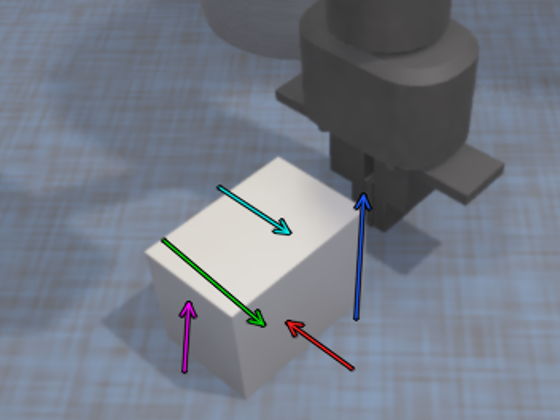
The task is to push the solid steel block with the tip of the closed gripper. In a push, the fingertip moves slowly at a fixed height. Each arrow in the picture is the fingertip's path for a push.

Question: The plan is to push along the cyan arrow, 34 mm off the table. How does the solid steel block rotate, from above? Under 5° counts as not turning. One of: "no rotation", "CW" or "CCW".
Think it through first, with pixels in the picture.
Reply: The push goes from (219, 187) to (288, 232).
In the picture, it goes mostly right.
The center of mass is at (262, 276). Projected to the push's height, it's at (260, 260).
The push's line passes above the center of mass.
Pushing right, above the center of mass, turns it clockwise.
Answer: CW
